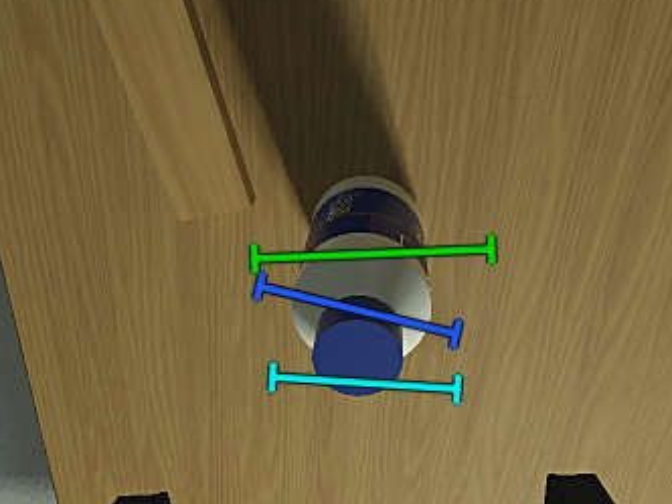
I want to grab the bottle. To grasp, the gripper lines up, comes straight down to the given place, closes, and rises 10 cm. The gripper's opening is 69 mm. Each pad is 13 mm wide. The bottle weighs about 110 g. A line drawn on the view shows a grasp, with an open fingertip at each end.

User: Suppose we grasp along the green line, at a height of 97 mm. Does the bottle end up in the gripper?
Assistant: No
